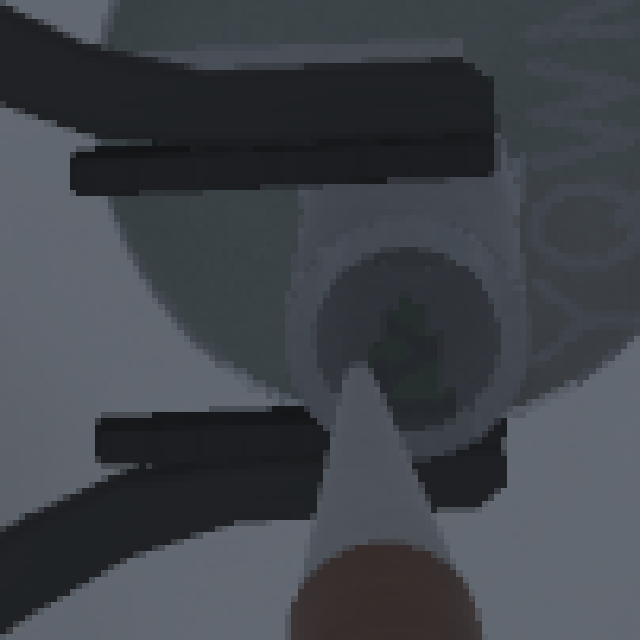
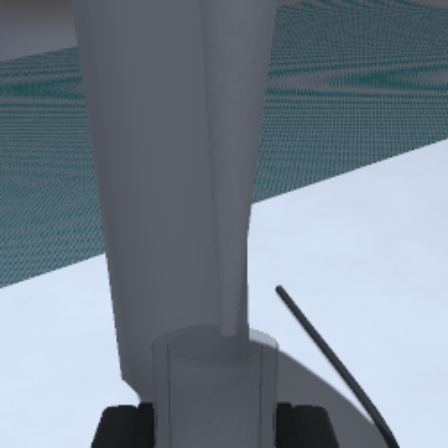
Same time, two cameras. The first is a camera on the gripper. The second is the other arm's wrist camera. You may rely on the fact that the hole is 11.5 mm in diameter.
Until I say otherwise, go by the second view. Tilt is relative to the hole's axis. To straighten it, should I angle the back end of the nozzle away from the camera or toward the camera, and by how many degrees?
Toward the camera, 3 degrees

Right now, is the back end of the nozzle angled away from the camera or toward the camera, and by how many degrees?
Away from the camera, 3 degrees

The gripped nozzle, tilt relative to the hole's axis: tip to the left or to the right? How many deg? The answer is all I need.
Left, 1°

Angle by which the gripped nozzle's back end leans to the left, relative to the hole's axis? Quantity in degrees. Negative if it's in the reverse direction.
-1

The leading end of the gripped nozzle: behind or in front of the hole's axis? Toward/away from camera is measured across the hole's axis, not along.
In front

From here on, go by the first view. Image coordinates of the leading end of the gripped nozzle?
[358, 377]

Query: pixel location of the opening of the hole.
[407, 341]

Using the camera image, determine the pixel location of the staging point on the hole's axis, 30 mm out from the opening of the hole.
[403, 494]

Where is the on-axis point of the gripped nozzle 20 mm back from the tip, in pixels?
[369, 486]

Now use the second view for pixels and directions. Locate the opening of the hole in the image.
[215, 344]

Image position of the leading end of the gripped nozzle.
[228, 333]

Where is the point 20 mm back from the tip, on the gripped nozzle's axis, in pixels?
[233, 154]

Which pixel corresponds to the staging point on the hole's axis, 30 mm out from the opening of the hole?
[215, 78]

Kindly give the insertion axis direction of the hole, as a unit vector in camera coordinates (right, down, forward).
[0.00, 0.92, 0.40]

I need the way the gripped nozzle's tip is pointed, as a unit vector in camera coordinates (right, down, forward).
[-0.02, 0.94, 0.35]

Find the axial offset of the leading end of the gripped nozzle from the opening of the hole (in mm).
2.5 mm

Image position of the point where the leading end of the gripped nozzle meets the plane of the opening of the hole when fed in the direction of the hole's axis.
[227, 353]

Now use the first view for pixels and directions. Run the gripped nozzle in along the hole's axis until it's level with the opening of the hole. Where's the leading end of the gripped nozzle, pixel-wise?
[359, 366]

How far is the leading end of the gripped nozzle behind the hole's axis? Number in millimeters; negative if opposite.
1.8

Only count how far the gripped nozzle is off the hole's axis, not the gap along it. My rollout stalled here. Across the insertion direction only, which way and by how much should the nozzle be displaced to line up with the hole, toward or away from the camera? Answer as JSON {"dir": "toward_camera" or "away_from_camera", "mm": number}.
{"dir": "toward_camera", "mm": 1.8}
